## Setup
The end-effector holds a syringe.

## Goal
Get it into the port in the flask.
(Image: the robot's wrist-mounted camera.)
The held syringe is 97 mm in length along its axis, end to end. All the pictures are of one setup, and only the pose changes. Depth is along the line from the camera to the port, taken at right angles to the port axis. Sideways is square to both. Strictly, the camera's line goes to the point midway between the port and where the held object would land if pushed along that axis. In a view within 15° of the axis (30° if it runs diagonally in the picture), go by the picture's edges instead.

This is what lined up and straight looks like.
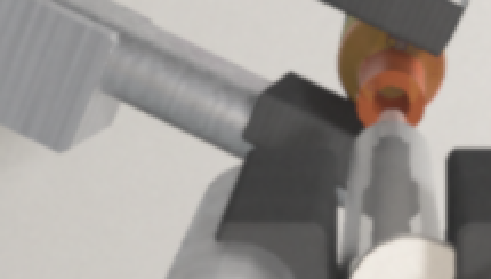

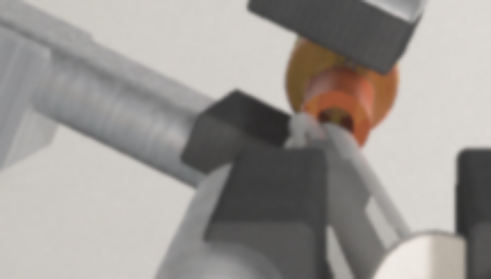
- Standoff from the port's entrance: 2.0 mm

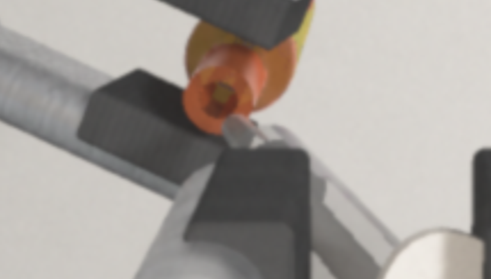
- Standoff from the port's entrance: 11.6 mm

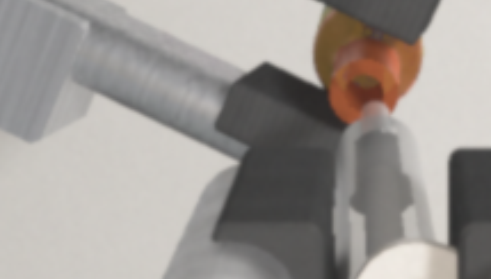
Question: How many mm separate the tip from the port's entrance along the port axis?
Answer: Unclear from nearly end-on: probably 0 to 17 mm. A look from the side would help.

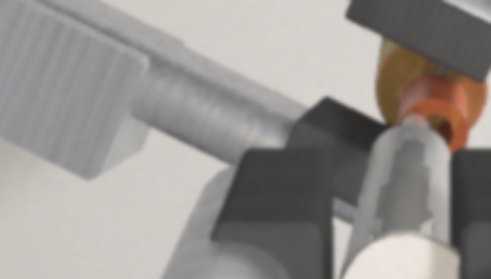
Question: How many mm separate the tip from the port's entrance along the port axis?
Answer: Unclear from nearly end-on: probably 0 to 10 mm. A look from the side would help.

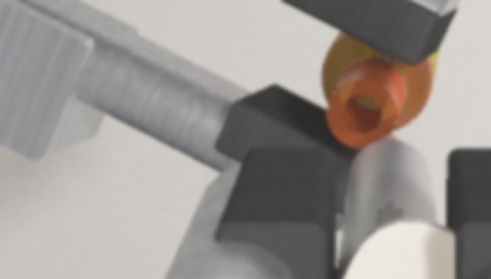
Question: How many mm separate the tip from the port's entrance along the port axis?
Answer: Unclear from nearly end-on: probably 0 to 12 mm. A look from the side would help.

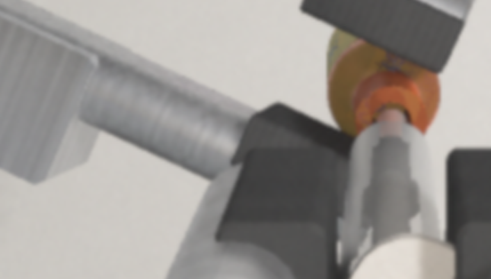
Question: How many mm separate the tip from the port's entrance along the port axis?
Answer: Unclear from nearly end-on: probably 0 to 8 mm. A look from the side would help.

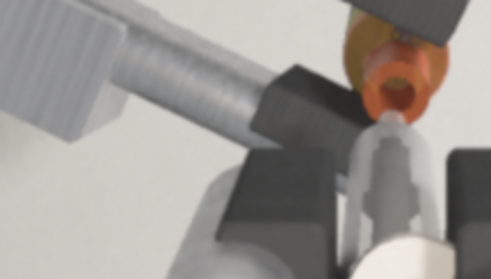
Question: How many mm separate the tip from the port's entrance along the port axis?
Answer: Unclear from nearly end-on: probably 1 to 23 mm. A look from the side would help.
